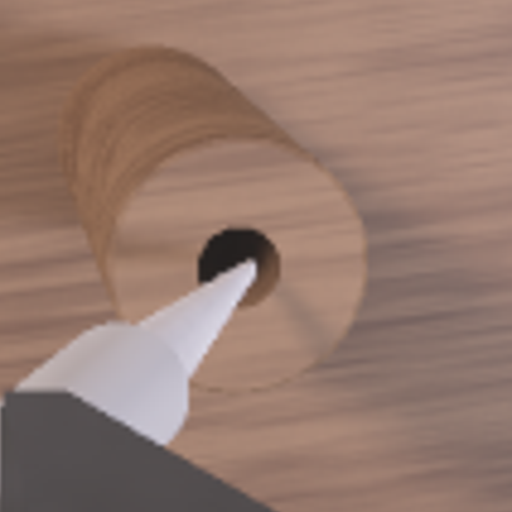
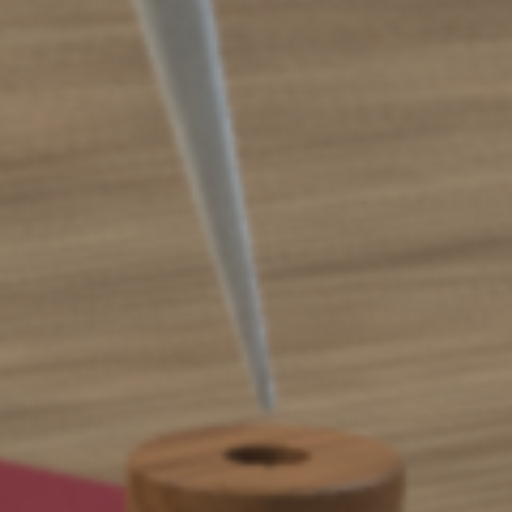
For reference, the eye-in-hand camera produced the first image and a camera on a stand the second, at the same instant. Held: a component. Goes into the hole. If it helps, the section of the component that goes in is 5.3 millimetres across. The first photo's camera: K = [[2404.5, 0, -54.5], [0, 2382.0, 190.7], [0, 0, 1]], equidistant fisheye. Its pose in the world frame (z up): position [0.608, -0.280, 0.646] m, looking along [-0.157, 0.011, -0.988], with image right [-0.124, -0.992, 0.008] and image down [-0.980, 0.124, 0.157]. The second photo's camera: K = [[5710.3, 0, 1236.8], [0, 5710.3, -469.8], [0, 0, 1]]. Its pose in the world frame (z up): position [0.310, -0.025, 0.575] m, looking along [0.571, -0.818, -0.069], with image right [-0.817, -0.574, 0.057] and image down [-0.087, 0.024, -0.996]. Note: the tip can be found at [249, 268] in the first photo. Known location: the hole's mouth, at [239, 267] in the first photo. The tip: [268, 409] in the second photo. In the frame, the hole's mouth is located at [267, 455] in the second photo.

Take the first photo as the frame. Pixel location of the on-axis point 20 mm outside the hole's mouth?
[280, 329]
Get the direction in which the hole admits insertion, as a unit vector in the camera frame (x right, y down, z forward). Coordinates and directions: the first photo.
[-0.01, -0.16, 0.99]
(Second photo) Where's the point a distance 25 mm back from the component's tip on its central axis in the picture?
[188, 67]
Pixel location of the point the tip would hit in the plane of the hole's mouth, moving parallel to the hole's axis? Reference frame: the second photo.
[266, 453]
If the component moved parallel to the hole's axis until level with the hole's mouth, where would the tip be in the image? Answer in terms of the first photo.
[243, 260]
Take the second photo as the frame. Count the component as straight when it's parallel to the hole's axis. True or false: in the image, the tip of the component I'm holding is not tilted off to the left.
True
